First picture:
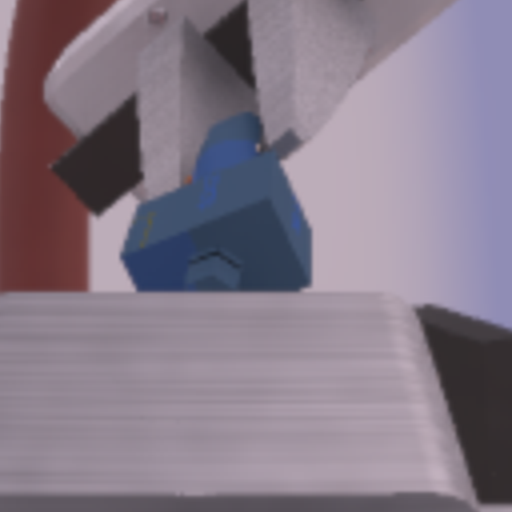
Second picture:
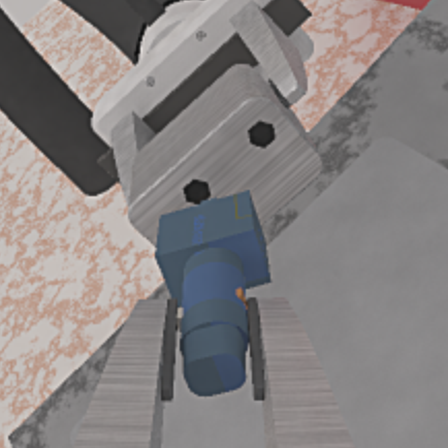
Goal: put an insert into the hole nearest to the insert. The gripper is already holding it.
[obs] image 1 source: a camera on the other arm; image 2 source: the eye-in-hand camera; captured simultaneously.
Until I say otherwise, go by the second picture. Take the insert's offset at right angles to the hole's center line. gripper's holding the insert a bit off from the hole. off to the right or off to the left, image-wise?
to the right
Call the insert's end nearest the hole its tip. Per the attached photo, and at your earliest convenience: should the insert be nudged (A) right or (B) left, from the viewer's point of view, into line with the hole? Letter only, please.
B
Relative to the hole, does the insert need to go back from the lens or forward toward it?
Back from the lens, 2.4 mm.
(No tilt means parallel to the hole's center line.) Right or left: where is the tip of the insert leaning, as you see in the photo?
right
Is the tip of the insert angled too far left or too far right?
Too far right
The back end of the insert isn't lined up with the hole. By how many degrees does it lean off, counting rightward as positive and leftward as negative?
-4°
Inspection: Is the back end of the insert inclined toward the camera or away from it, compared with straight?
The back end is inclined 3° away from the camera.
